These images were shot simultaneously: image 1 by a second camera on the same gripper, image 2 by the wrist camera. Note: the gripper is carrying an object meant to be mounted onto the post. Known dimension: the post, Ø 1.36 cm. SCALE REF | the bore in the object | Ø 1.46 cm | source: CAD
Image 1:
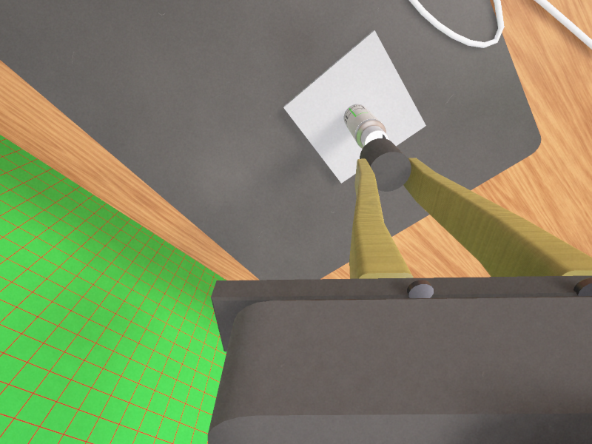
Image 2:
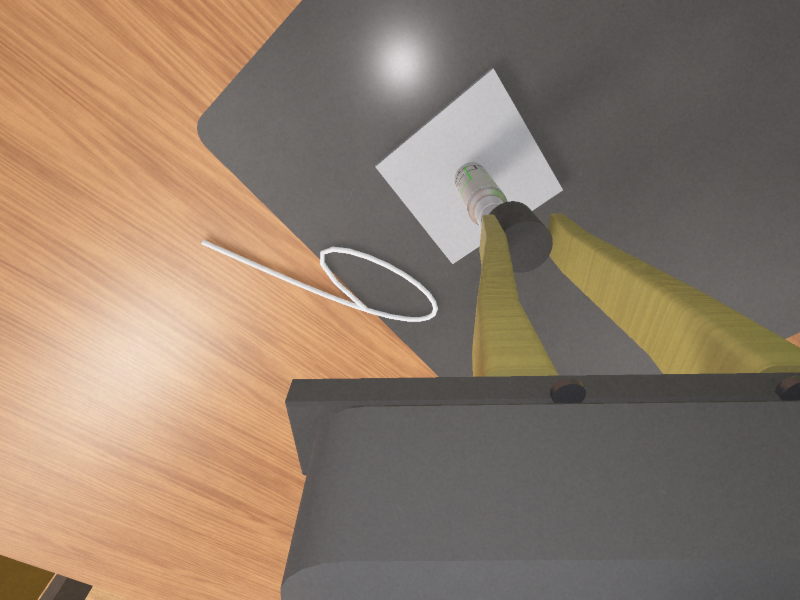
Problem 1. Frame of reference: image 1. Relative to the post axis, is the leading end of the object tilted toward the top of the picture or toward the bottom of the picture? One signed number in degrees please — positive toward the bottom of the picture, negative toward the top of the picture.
0
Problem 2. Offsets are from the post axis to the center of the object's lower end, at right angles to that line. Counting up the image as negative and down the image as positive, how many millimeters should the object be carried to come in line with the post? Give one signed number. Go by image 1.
-2.7 mm
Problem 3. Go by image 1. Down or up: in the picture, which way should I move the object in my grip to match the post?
up
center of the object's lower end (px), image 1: [378, 156]
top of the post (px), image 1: [376, 142]
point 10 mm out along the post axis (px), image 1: [381, 148]
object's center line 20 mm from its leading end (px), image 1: [388, 170]
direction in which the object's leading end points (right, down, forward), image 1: [0.00, -0.52, 0.85]
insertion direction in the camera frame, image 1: [0.00, -0.52, 0.85]
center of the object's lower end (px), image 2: [509, 224]
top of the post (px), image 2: [494, 218]
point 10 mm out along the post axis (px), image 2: [499, 226]
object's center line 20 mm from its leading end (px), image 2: [522, 245]
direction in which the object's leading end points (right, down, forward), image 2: [0.00, -0.52, 0.86]
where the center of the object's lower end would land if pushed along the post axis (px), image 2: [500, 212]
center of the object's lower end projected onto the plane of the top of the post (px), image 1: [371, 147]
